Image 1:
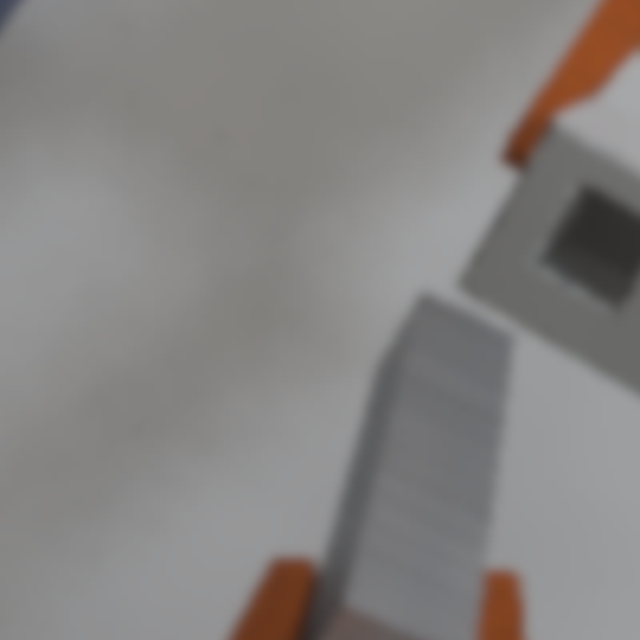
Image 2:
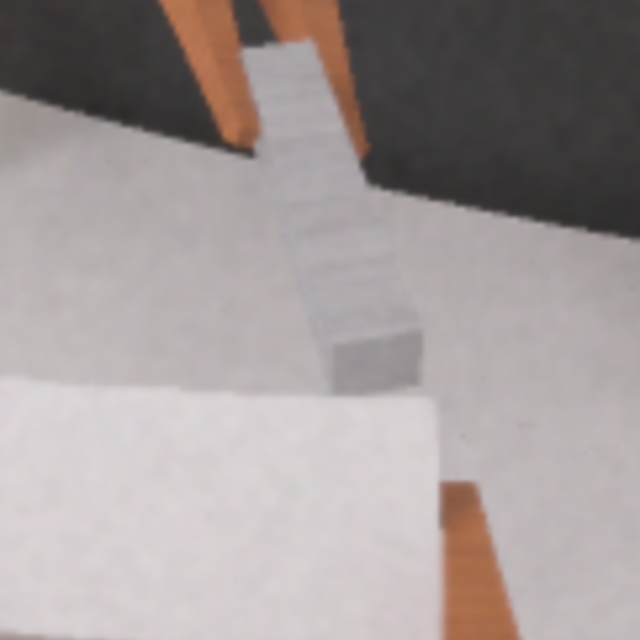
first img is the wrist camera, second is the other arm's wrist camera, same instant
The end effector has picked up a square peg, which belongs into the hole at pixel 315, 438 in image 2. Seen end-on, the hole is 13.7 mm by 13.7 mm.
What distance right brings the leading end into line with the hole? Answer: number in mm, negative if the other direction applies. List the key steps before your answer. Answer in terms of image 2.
Leading end at (377, 365), hole at (315, 438)
Gap along the axis ≈ 22.2 mm
Pushed straight in, it lands at (378, 497)
Its miss has a component of 63.2 px right
Scale that way ≈ 7.59 px/mm
Offset = 63.2 / 7.59 = 8.3 mm
Answer: -8.3
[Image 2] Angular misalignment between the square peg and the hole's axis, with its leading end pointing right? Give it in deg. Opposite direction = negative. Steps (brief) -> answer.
Leading end at (377, 365)
50 mm back along its center line: (302, 149)
If it were straight, that would be at (376, 113)
The difference has a component of 74.0 px left
At about 5.96 px/mm, that's 74.0 / 5.96 = 12.4 mm
Its rear end leans asin(12.4 / 50) = 14° that way, so its leading end points right
Answer: +14
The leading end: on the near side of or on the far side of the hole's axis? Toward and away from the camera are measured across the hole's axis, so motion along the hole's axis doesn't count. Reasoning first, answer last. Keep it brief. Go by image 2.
Image 2: leading end at (377, 365), hole at (315, 438)
Image 1: leading end at (445, 351), hole at (598, 246)
Let g be the gap along the axis, d the offset away from image 2's camera, and s the offset to the right in image 2
s ≈ 8.3 mm
In image 2 it looks 11.2 mm out along the axis: 0.88 g - 0.48 d + 0.01 s = 11.2
In image 1 it looks 23.5 mm out along the axis: 0.23 g + 0.95 d + 0.21 s = 23.5
Solving: g = 22.2 mm, d = 17.5 mm
Answer: far side
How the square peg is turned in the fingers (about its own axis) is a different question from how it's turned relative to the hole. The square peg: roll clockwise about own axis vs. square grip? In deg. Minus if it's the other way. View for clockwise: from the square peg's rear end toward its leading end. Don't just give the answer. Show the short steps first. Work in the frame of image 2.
Across its leading end, its midline runs from (333, 373) to (421, 357)
Square in the fingers, that would run from (338, 360) to (416, 371)
So it's rolled about 27° clockwise
Answer: +27
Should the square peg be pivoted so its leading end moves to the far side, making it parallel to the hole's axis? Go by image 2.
yes
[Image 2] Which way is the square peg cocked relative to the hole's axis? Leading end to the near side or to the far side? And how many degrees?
near side, 9°
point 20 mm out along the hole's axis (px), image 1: (573, 271)
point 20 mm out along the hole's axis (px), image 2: (318, 314)
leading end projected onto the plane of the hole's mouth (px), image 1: (483, 318)
